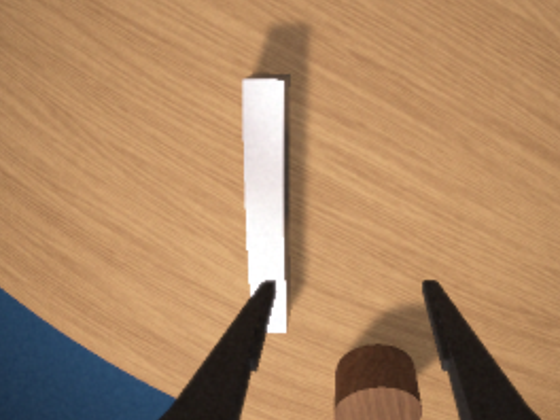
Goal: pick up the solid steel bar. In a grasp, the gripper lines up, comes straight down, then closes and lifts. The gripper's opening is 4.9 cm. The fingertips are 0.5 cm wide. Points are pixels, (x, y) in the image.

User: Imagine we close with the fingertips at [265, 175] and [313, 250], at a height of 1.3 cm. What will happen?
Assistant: A finger hits the solid steel bar on the way in.
